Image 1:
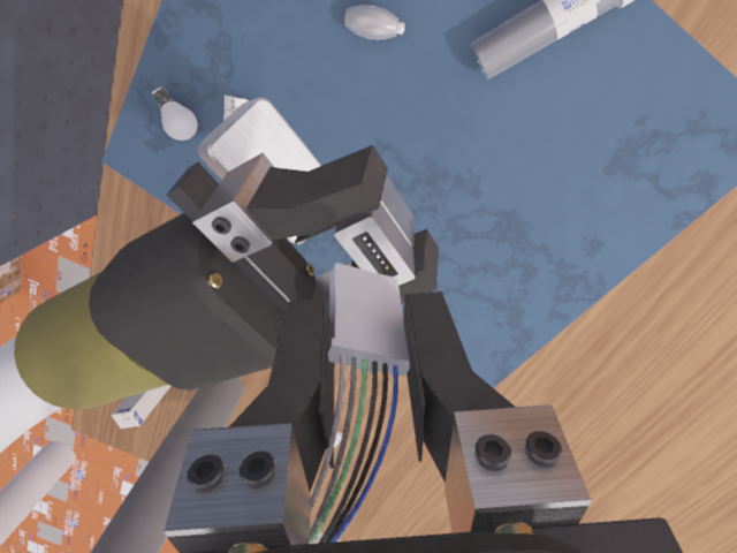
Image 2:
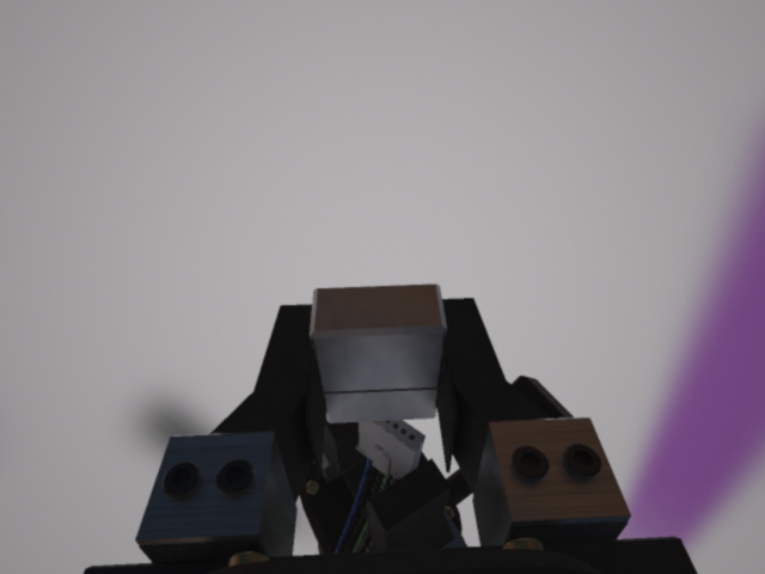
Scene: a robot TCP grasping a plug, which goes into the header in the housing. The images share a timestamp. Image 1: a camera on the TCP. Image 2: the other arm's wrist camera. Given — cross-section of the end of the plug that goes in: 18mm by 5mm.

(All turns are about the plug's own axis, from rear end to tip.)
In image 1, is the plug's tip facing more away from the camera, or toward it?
away

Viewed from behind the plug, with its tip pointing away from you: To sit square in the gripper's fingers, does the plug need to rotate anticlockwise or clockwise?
anticlockwise
